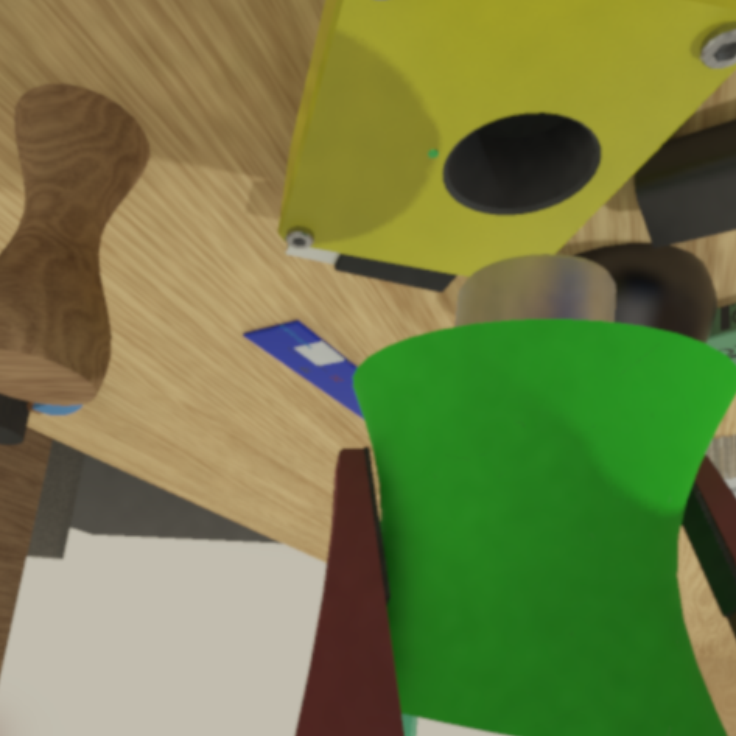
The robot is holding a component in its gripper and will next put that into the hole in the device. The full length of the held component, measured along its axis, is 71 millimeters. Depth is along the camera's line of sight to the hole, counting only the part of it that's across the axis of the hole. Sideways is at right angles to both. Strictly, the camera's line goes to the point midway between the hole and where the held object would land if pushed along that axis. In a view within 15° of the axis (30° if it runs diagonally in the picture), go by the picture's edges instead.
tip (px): [533, 289]
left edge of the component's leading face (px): [462, 292]
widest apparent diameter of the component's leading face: 150 px
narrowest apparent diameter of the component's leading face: 65 px
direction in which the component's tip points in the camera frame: [0.14, -0.97, 0.18]
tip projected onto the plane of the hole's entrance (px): [540, 138]
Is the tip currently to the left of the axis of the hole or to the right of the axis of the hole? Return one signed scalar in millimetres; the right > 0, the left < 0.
3.6
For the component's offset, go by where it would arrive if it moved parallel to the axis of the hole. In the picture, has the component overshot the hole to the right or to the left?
It has overshot to the right.
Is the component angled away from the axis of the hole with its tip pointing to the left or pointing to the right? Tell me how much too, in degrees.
right, 0.9°
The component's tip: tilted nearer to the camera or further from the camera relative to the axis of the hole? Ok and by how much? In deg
nearer, 3.5°
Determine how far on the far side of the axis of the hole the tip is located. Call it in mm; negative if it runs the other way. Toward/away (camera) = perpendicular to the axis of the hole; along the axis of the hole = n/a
-7.5
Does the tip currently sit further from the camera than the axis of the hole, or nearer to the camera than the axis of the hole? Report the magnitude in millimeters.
nearer, 7.5 mm
